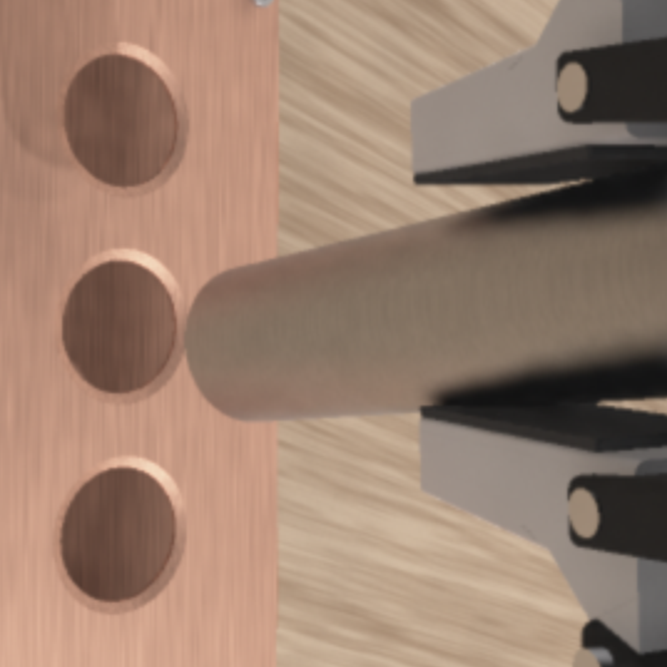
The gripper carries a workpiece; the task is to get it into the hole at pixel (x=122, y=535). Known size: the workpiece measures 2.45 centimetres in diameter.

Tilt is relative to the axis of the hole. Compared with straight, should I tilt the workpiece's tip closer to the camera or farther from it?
Closer to the camera.
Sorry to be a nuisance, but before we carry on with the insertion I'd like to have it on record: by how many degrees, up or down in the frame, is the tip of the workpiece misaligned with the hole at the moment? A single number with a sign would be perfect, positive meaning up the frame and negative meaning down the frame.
-6°
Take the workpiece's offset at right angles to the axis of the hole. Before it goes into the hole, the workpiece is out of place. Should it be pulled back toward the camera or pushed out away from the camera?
Pushed out
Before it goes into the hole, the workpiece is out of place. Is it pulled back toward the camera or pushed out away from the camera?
Pulled back
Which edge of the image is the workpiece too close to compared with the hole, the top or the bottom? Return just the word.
top
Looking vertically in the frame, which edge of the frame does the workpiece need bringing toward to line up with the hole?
The bottom edge
